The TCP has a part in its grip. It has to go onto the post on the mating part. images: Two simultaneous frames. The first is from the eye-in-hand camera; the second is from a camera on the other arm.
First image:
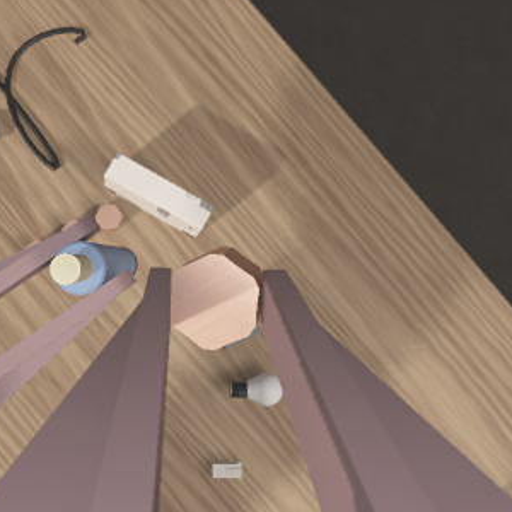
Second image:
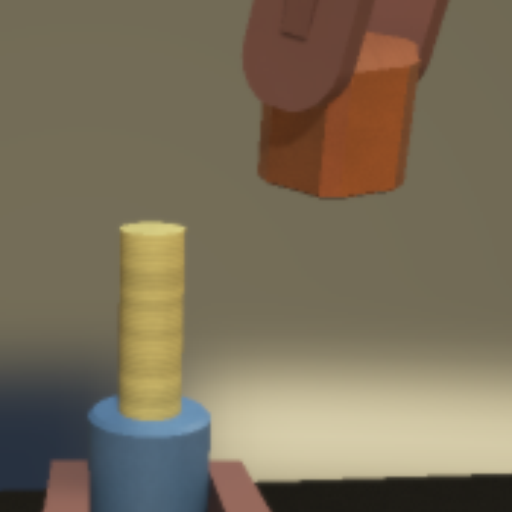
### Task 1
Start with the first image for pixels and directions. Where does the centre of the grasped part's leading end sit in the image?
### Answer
(223, 289)
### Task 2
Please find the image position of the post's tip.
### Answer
(65, 269)
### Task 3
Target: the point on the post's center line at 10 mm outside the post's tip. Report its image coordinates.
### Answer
(56, 269)
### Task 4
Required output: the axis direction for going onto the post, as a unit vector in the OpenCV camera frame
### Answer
[0.03, 0.07, 1.00]
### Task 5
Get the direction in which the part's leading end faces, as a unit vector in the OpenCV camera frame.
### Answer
[0.21, -0.05, 0.98]
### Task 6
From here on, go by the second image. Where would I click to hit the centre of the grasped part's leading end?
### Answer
(330, 170)
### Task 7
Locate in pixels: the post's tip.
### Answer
(152, 228)
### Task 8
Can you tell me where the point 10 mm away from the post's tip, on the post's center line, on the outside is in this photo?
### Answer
(154, 129)
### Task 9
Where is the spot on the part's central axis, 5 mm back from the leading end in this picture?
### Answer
(334, 131)
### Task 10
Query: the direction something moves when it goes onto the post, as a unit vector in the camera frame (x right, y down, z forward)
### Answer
[0.00, 0.95, 0.30]
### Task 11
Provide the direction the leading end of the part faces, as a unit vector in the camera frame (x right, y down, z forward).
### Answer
[0.01, 0.86, 0.50]
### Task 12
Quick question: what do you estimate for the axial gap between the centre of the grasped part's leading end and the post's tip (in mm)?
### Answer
2.1 mm
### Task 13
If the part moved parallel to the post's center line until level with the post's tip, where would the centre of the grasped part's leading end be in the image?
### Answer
(329, 188)
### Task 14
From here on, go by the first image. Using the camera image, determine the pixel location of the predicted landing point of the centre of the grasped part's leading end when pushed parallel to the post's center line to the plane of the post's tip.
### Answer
(222, 289)
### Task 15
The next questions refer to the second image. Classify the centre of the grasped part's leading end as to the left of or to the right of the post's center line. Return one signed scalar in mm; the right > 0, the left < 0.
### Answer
19.4
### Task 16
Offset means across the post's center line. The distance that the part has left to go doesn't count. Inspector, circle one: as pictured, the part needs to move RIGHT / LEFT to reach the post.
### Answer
Left
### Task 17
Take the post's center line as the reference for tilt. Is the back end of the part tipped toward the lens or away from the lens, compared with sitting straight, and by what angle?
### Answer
Toward the lens, 13°
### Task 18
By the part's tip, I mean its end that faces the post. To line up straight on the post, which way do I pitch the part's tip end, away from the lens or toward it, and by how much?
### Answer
Toward the lens, 13°
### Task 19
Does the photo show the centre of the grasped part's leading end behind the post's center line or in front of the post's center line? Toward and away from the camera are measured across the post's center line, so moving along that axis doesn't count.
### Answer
Behind
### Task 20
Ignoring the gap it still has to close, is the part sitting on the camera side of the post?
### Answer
No
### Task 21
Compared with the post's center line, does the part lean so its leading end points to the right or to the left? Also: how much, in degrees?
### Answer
Left, 1°
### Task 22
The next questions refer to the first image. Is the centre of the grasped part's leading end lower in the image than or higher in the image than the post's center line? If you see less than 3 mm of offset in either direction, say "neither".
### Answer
Lower
